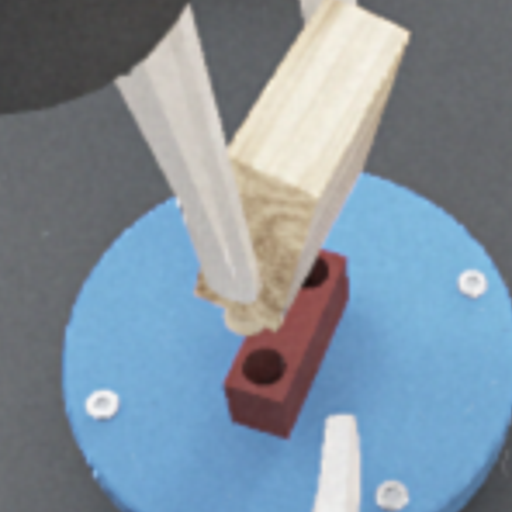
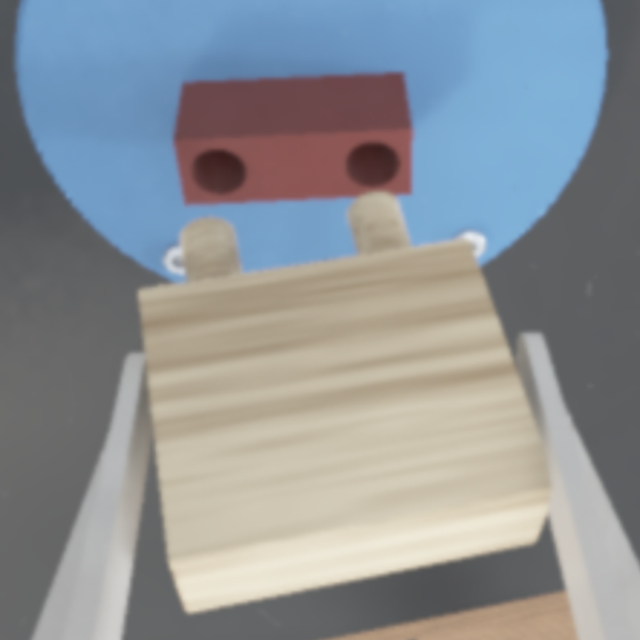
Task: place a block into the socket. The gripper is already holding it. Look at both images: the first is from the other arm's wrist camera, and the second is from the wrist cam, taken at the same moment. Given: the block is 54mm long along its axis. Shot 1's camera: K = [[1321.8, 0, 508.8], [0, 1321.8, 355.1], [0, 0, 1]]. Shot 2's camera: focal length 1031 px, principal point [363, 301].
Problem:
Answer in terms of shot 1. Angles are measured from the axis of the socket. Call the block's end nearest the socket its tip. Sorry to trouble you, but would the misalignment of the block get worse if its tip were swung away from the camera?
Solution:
No
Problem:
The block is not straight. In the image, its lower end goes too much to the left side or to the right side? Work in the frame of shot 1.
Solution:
left
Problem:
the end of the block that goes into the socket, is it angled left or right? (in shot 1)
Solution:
left
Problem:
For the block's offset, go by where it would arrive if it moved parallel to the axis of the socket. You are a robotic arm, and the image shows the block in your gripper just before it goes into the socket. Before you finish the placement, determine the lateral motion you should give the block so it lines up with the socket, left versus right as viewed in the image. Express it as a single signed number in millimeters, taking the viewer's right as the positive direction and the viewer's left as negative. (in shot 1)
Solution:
+2.4 mm
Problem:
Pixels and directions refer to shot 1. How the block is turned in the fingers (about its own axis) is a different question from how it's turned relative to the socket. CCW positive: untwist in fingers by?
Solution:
+2°
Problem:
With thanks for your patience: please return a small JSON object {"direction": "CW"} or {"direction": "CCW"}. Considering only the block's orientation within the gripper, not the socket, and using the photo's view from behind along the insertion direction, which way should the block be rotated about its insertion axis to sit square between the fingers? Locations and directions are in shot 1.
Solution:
{"direction": "CCW"}
